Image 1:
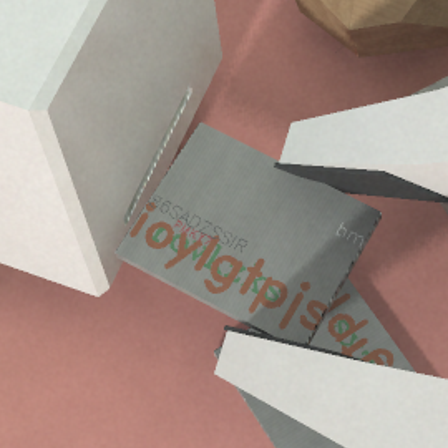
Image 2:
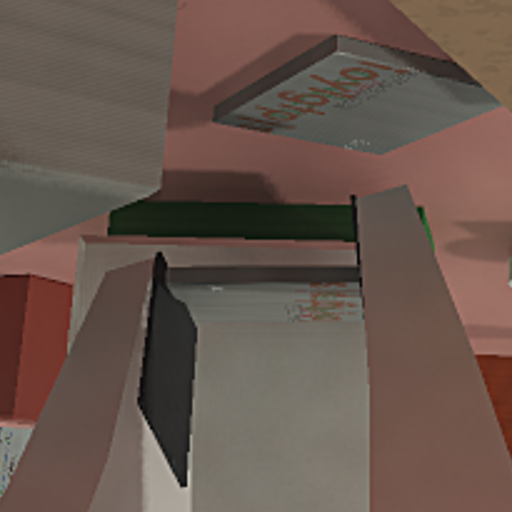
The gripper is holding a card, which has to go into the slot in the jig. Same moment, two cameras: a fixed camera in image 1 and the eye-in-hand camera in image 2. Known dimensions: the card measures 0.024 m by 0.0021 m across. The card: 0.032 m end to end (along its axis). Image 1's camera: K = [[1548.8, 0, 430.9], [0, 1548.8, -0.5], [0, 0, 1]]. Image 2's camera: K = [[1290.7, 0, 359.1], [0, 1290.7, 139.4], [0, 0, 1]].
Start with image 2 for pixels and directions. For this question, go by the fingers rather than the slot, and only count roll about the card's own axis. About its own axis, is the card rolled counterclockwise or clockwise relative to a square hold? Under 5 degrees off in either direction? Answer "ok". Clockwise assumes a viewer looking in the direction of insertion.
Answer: clockwise

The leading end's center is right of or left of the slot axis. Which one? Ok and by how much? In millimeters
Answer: 6 mm right

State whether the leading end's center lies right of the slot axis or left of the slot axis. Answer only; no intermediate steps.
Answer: right

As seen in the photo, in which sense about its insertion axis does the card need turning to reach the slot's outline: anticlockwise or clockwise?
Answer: clockwise

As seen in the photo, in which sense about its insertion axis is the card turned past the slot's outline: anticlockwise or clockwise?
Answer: anticlockwise

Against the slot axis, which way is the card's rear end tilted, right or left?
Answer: right

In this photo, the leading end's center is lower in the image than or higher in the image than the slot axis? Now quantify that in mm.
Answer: 2 mm lower

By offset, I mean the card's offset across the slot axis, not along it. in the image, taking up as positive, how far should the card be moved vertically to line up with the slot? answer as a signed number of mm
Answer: +2 mm
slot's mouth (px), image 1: x=158, y=153
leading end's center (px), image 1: x=158, y=188
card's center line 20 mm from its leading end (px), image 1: x=273, y=246
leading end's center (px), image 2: x=277, y=315
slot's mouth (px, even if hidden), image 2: x=239, y=304
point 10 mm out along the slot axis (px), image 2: x=224, y=292
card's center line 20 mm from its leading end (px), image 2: x=273, y=291
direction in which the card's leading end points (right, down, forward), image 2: [-0.04, 0.27, 0.96]
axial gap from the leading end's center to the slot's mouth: 3 mm
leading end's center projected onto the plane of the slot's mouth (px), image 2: x=281, y=318
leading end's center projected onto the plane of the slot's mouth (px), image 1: x=140, y=181
